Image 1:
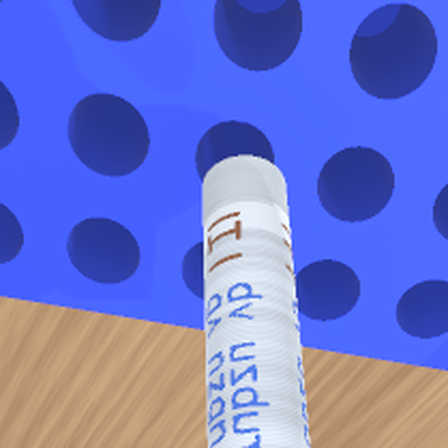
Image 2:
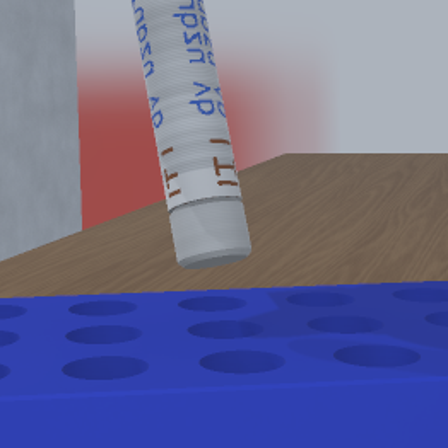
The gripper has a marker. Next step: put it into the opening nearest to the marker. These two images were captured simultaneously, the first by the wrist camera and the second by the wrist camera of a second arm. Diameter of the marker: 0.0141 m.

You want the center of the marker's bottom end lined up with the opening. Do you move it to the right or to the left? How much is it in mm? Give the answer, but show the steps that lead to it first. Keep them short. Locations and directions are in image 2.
Leading end at [215, 261], opening at [225, 329]
Gap along the axis ≈ 13.4 mm
Pushed straight in, it lands at [217, 331]
Its miss has a component of 8.7 px to the left
Scale that way ≈ 5.29 px/mm
Offset = 8.7 / 5.29 = 1.6 mm
=> 1.6 mm right
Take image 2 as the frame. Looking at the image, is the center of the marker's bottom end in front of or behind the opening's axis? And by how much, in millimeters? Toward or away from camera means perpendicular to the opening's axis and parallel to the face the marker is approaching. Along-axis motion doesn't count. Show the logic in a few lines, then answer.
Image 2: leading end at [215, 261], opening at [225, 329]
Image 1: leading end at [244, 185], opening at [235, 161]
Let g be the gap along the axis, d the offset away from image 2's camera, and s the offset to the right in image 2
s ≈ -1.6 mm
In image 2 it looks 12.6 mm out along the axis: 0.97 g + 0.24 d = 12.6
In image 1 it looks 3.5 mm out along the axis: 0.36 g + 0.92 d - 0.16 s = 3.5
Solving: g = 13.4 mm, d = -1.7 mm
=> 1.7 mm in front
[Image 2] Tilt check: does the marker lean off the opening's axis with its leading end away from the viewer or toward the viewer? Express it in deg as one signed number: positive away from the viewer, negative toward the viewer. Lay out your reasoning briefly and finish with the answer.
If it were straight, the marker would be seen about 80° from end-on
It's seen about 98° from end-on
Its tail end leans 98 - 80 = 18° away from the viewer, so its leading end points toward the viewer
=> -18
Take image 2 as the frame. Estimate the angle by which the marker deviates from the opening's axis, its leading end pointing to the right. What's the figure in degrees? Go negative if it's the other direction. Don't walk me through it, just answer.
9
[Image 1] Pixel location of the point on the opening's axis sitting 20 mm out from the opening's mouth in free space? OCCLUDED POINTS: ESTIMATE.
[230, 208]
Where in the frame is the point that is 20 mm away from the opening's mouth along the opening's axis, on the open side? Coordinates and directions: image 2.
[223, 225]
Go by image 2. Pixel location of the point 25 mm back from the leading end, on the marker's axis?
[192, 135]
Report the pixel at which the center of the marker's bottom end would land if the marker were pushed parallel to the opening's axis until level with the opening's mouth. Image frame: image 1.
[246, 155]
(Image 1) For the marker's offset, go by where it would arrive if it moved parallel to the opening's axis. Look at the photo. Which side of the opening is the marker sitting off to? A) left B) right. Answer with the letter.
B
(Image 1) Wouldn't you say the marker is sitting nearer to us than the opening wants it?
Yes
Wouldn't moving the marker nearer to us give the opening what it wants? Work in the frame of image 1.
No
